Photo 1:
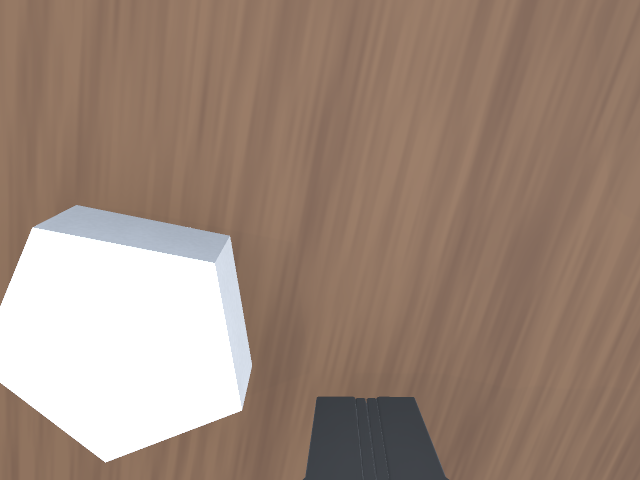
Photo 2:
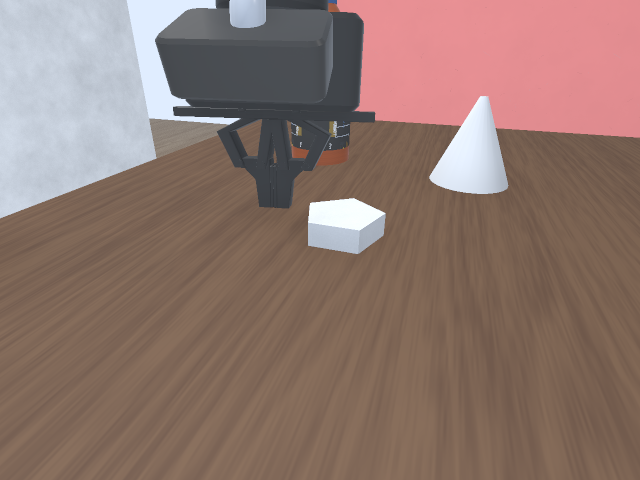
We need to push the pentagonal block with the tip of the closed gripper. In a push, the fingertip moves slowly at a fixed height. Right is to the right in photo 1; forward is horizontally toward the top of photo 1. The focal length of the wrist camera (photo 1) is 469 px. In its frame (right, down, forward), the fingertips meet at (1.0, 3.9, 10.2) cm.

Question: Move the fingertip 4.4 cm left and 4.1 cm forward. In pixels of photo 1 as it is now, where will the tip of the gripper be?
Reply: (139, 237)

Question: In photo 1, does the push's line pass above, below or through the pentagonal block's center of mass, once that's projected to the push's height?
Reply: Above it

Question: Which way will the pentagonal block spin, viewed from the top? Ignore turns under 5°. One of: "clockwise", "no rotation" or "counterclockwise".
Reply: counterclockwise

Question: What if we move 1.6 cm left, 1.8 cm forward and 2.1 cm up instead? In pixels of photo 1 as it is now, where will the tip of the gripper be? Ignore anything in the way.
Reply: (280, 416)

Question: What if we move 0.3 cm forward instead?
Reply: (364, 406)

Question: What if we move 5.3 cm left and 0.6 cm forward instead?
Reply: (117, 396)

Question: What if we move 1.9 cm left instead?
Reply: (278, 418)
